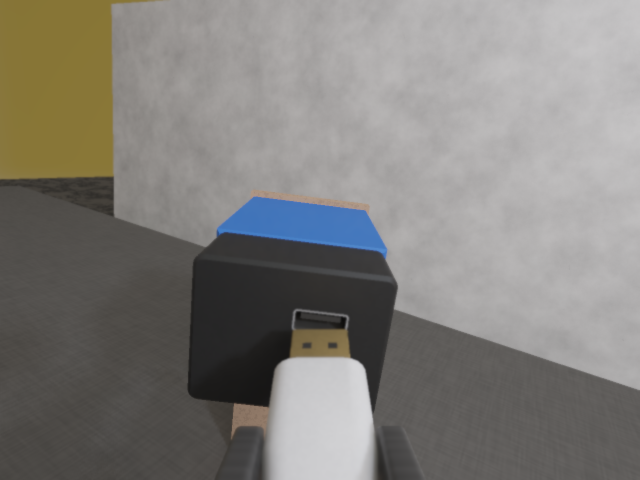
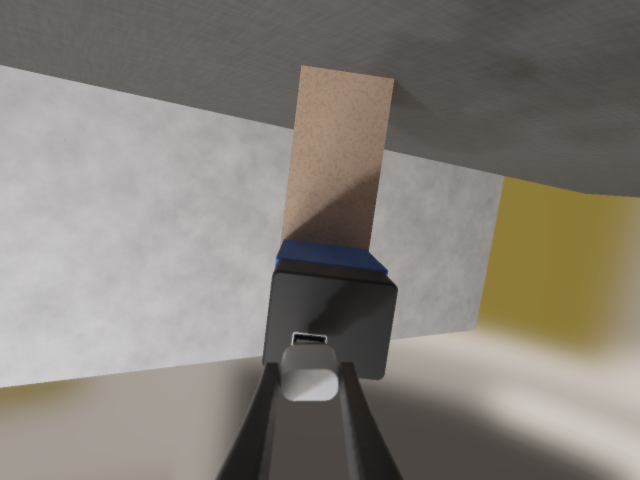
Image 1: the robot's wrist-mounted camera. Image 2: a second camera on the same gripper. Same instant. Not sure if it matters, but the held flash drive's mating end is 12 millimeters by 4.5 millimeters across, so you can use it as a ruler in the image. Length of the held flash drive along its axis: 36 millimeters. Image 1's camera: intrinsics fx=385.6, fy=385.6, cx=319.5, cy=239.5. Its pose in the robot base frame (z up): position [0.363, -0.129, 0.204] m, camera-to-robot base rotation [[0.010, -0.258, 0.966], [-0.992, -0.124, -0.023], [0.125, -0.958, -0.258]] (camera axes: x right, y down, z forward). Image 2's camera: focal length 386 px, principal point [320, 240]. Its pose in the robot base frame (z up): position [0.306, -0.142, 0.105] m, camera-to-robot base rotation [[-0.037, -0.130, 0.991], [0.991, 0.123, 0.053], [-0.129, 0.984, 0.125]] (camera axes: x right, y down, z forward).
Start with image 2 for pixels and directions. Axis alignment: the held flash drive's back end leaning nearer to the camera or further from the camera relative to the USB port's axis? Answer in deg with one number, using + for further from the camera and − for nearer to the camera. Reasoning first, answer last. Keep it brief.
If it were straight, the held flash drive would be seen about 23° from end-on
It's seen about 15° from end-on
Its back end leans 23 - 15 = 8° nearer to the camera, so its tip points further from the camera
Answer: -8

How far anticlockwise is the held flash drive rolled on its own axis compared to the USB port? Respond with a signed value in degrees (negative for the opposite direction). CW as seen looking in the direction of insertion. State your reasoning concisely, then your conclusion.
Across its tip, its midline runs from [293, 348] to [325, 348]
Matched to the USB port, that would run from [293, 346] to [325, 350]
So it's rolled about 7° anticlockwise
Answer: 7

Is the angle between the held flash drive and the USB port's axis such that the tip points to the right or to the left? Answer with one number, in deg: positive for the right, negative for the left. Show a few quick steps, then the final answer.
Tip at [309, 348]
30 mm back along its center line: [309, 377]
If it were straight, that would be at [310, 391]
The difference has a component of 0.8 px to the left
At about 3.48 px/mm, that's 0.8 / 3.48 = 0.2 mm
Its back end leans asin(0.2 / 30) = 0° that way
Answer: 0
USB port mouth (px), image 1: [320, 322]
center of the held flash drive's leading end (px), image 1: [319, 337]
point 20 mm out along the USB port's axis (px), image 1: [319, 372]
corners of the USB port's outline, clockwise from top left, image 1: [295, 310], [347, 316], [344, 335], [293, 328]
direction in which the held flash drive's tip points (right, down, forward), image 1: [0.00, -0.39, 0.92]
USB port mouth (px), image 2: [309, 341]
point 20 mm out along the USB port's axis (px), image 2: [309, 364]
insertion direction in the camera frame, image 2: [-0.04, -0.13, 0.99]
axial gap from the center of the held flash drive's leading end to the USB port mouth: 6.9 mm
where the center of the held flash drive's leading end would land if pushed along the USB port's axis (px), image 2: [309, 341]
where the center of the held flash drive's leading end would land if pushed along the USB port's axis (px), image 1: [320, 322]
